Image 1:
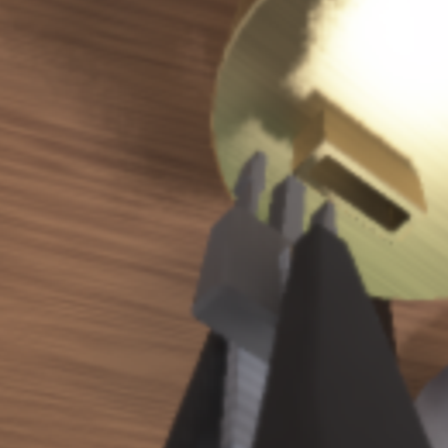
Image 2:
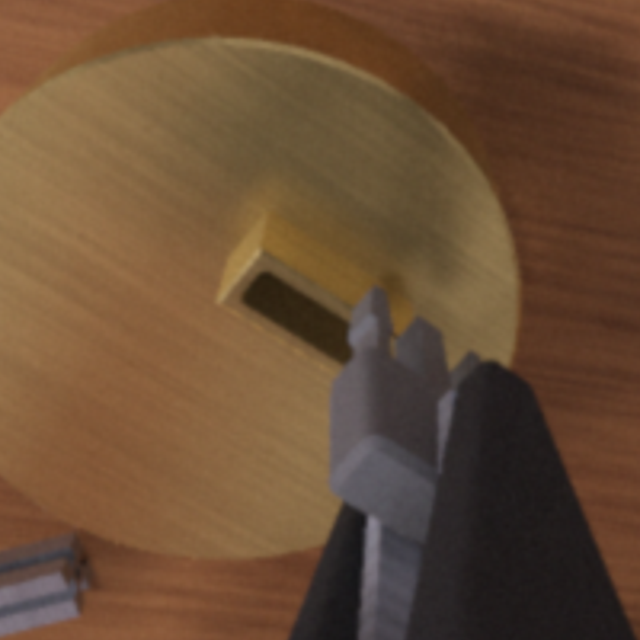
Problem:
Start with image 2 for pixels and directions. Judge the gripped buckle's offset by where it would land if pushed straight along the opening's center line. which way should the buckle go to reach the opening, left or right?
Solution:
left
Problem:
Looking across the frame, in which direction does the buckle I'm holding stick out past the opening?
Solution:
To the right.
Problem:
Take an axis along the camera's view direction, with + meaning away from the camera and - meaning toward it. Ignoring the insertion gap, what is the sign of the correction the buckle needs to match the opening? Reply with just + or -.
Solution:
-
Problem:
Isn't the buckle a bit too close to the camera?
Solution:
No
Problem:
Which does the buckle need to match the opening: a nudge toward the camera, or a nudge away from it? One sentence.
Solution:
It needs a nudge toward the camera.
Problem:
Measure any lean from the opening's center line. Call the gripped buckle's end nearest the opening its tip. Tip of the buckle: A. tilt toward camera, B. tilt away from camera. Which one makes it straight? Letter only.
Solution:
A
